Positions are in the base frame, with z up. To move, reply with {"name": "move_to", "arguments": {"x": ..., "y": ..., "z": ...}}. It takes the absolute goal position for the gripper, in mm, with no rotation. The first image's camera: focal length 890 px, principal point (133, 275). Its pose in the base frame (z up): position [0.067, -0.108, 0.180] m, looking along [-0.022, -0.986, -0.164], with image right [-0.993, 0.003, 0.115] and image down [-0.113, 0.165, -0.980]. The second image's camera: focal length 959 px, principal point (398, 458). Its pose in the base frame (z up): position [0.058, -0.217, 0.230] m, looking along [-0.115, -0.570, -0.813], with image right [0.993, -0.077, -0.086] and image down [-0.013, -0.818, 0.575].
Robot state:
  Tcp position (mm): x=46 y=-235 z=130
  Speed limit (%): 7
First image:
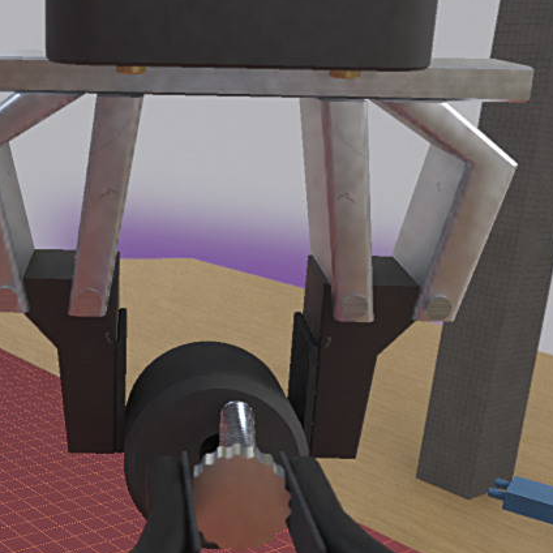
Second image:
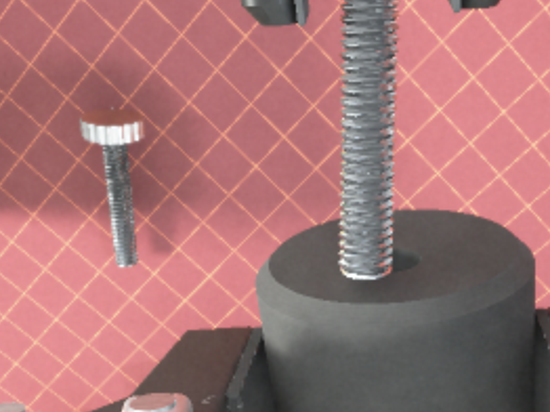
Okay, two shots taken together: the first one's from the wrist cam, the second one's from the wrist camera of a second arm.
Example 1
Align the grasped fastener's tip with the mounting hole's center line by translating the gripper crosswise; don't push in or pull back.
{"name": "move_to", "arguments": {"x": 48, "y": -235, "z": 122}}
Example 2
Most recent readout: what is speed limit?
7%
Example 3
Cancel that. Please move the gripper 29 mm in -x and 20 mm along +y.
{"name": "move_to", "arguments": {"x": 17, "y": -215, "z": 130}}
